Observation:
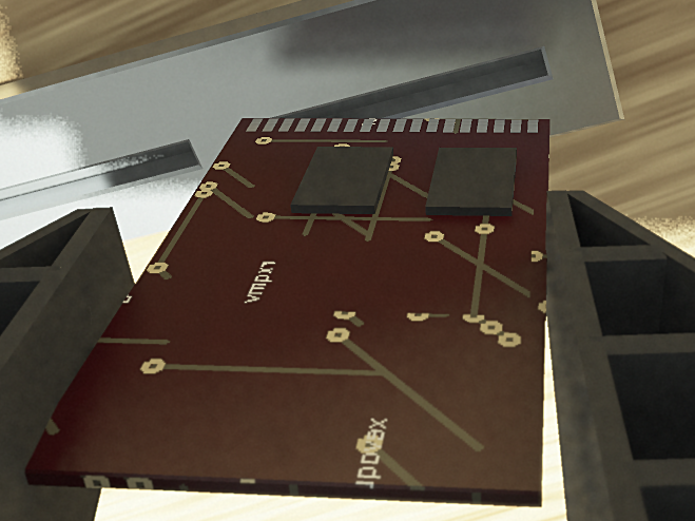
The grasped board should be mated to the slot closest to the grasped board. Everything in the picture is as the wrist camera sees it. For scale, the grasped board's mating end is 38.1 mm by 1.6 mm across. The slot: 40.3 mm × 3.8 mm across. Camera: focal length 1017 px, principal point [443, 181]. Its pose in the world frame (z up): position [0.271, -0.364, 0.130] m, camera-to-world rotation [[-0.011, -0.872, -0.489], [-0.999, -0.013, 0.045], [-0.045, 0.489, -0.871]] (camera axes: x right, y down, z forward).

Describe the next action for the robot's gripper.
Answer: Swing the grasped board's back end 3° right, pivoting on its tip. Twist it 14° counterclockwise, as seen from its back end. Move the grasped board 2 mm farther from the camera. Then guide it straight in.
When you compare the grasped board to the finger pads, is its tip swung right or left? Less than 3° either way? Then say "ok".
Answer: Right
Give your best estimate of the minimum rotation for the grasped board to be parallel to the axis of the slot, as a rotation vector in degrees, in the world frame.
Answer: [3, -1, 0]
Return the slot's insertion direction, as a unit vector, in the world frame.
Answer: [0.00, 0.00, -1.00]
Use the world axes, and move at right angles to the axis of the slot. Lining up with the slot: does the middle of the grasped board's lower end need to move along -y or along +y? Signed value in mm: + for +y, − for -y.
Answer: +1
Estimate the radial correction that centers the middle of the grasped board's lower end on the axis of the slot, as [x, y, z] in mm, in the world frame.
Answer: [-2.1, 0.5, 0.0]
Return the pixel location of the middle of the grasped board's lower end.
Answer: [394, 123]
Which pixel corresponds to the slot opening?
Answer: [397, 101]
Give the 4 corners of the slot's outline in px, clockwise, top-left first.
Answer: [253, 126], [541, 50], [548, 76], [263, 149]
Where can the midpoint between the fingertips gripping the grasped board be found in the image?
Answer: [336, 254]
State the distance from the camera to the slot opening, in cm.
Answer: 13.6 cm
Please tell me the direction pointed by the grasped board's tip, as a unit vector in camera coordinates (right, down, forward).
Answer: [0.10, -0.48, 0.87]
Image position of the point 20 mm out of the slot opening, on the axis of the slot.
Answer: [383, 174]
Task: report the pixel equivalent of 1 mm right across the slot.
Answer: 7.5
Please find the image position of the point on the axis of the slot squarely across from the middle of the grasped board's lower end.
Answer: [390, 139]
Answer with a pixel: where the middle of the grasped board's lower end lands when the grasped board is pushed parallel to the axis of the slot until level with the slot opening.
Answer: [401, 87]
